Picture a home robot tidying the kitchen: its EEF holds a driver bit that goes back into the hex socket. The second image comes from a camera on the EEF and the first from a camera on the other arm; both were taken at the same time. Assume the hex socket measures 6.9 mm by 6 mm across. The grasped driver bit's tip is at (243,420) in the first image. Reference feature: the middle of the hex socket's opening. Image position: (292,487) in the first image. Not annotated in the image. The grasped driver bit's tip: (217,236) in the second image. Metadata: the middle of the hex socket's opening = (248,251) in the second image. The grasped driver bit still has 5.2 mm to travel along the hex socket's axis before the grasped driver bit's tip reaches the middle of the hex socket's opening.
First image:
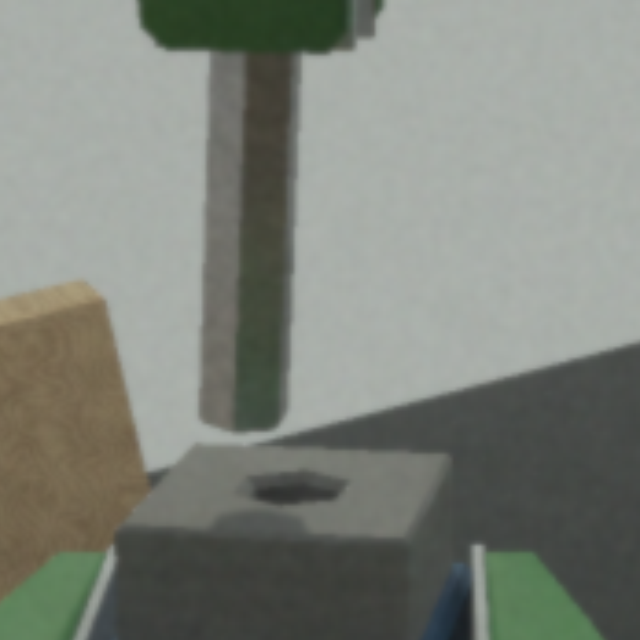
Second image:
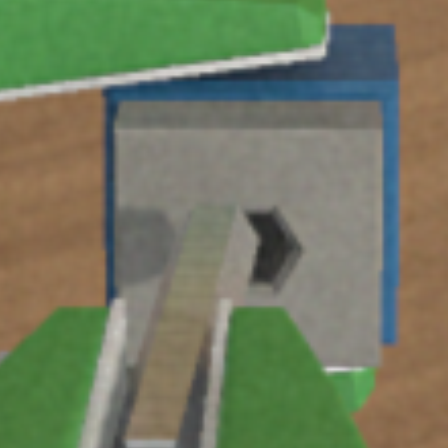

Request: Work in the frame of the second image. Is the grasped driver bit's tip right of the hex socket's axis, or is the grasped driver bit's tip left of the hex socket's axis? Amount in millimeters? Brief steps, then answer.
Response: Tip at (217,236), hex socket at (248,251)
Gap along the axis ≈ 5.2 mm
Pushed straight in, it lands at (220,215)
Its miss has a component of 31.8 px left
Scale that way ≈ 13.11 px/mm
Offset = 31.8 / 13.11 = 2.4 mm
Final answer: Left, 2.4 mm
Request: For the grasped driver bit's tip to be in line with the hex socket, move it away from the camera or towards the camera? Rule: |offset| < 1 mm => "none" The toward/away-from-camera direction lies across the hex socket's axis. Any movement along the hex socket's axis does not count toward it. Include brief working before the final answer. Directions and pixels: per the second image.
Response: The second image: tip at (217,236), hex socket at (248,251)
The first image: tip at (243,420), hex socket at (292,487)
Let g be the gap along the axis, d the offset away from the second image's camera, and s the offset to the right in the second image
s ≈ -2.4 mm
In the second image it looks -0.9 mm out along the axis: 0.32 g + 0.95 d + 0.02 s = -0.9
In the first image it looks 4.5 mm out along the axis: 0.96 g - 0.09 d + 0.27 s = 4.5
Solving: g = 5.1 mm, d = -2.6 mm
Final answer: Away
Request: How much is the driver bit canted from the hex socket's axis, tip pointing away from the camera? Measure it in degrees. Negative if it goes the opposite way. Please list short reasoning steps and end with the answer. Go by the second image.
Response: If it were straight, the driver bit would be seen about 18° from end-on
It's seen about 22° from end-on
Its tail end leans 22 - 18 = 4° away from the camera, so its tip points towards the camera
Final answer: -4
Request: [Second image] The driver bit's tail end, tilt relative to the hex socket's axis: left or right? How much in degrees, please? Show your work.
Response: Tip at (217,236)
30 mm back along its center line: (171,407)
If it were straight, that would be at (198,383)
The difference has a component of 24.4 px left
At about 15.73 px/mm, that's 24.4 / 15.73 = 1.6 mm
Its tail end leans asin(1.6 / 30) = 3° that way, so its tip points right
Final answer: Left, 3°
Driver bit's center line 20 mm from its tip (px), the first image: (253,131)
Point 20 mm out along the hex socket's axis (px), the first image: (290,200)
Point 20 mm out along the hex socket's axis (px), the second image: (239,342)
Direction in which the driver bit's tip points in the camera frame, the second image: [0.04, -0.24, 0.97]
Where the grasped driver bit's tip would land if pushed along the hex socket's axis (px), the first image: (244,494)
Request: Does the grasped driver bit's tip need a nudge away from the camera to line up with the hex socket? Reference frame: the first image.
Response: Yes
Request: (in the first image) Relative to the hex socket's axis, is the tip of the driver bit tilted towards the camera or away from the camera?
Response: Away
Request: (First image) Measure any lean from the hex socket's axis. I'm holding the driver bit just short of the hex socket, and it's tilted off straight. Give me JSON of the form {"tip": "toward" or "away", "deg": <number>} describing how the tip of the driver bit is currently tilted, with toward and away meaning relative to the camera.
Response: {"tip": "away", "deg": 4}
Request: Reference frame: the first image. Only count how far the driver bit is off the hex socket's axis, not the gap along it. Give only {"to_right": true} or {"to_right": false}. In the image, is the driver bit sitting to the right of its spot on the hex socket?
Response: {"to_right": false}
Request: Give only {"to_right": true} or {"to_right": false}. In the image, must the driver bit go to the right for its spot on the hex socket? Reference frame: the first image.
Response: {"to_right": true}
